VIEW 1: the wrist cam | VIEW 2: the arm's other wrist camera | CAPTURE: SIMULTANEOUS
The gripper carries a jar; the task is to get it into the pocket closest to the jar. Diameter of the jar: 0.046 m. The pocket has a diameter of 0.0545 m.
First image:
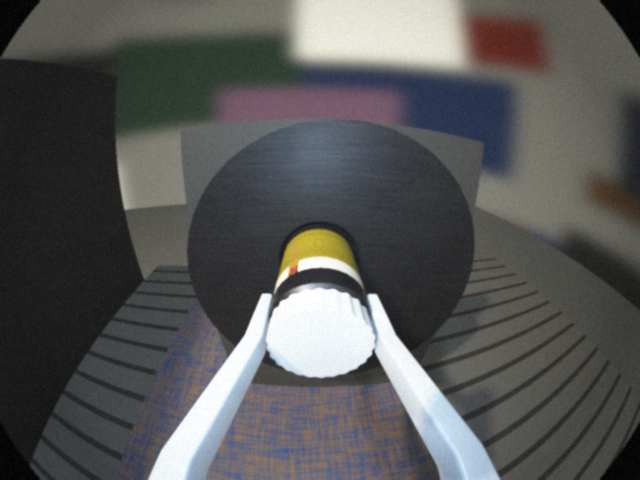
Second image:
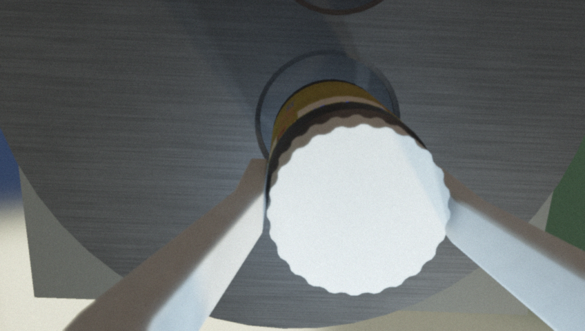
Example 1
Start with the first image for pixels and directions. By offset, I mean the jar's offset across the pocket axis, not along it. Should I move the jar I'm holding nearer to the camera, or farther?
I should move it farther.

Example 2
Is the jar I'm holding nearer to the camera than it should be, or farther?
It's nearer than it should be.

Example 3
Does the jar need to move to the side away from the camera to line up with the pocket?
Yes

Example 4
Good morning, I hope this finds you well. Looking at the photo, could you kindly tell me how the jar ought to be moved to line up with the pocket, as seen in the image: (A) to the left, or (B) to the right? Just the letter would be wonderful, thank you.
B
